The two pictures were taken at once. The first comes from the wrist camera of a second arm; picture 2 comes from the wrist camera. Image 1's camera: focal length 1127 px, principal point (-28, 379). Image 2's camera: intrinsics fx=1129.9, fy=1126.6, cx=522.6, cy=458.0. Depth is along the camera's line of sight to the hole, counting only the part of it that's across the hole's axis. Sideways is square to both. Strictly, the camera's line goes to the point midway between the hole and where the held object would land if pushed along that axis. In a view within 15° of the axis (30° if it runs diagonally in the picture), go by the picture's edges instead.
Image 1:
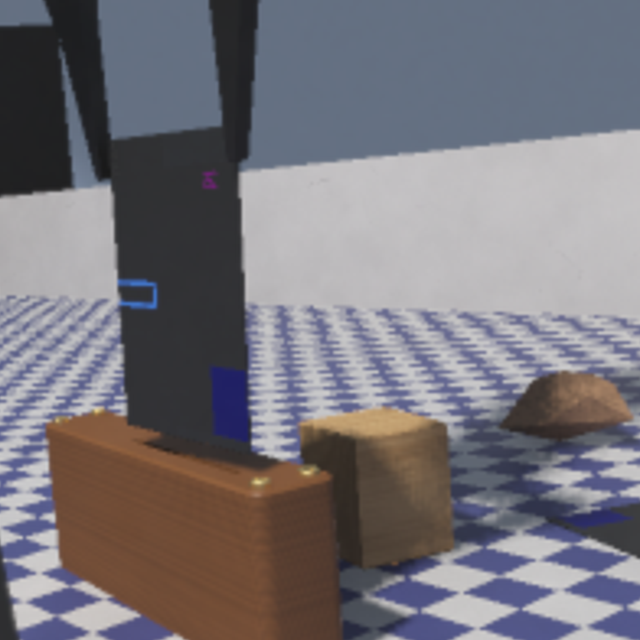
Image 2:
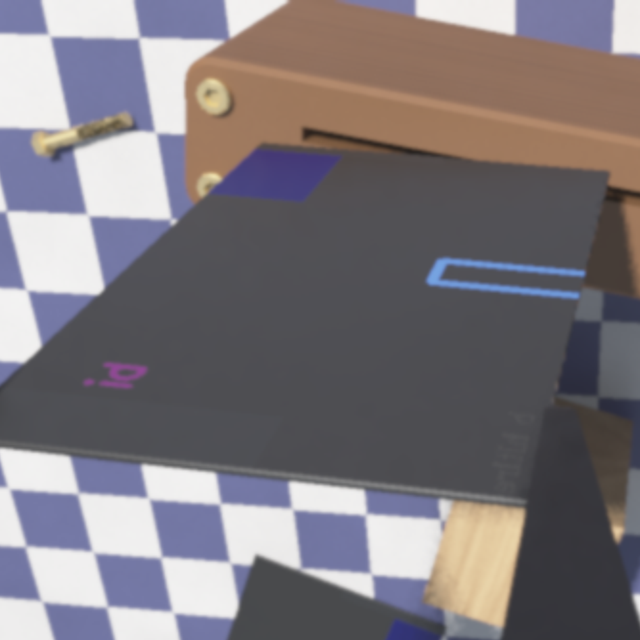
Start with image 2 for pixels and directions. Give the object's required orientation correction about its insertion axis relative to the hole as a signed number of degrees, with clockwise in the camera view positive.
7°
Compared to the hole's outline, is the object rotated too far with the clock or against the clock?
against
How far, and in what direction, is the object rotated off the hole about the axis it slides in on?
7 degrees counterclockwise
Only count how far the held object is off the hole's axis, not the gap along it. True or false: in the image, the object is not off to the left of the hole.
False
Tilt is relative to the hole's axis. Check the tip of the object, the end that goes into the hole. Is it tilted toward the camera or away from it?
Toward the camera
